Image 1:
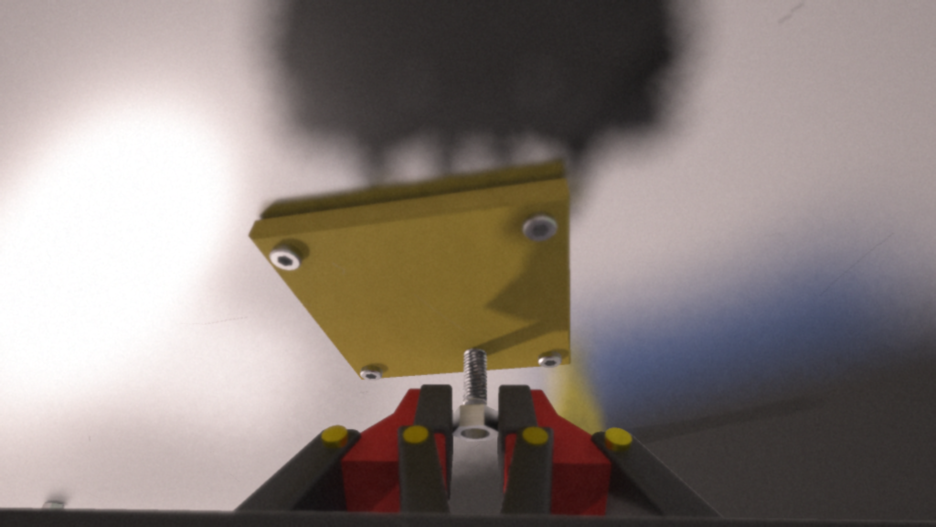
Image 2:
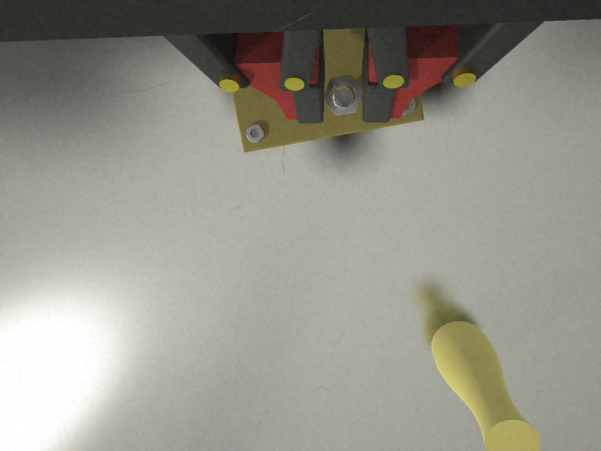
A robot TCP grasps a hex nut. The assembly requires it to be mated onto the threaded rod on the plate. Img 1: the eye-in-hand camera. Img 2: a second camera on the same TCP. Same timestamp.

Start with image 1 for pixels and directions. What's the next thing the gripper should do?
It's lined up and straight, so guide it straight on.
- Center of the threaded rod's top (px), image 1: x=475, y=404
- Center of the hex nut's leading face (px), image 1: x=475, y=412
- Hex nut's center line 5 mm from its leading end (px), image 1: x=475, y=433
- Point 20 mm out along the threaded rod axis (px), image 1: x=475, y=495
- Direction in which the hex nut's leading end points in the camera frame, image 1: [0.02, -0.76, 0.65]
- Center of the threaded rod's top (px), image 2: x=343, y=97
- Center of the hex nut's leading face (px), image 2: x=343, y=96
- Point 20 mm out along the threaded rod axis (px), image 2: x=343, y=89
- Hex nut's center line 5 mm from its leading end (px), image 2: x=343, y=94
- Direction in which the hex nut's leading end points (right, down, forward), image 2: [0.10, -0.22, 0.97]
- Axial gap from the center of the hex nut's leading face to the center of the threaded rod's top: 1.9 mm
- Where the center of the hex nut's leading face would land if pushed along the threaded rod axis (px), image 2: x=343, y=97
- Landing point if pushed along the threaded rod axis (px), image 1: x=475, y=404
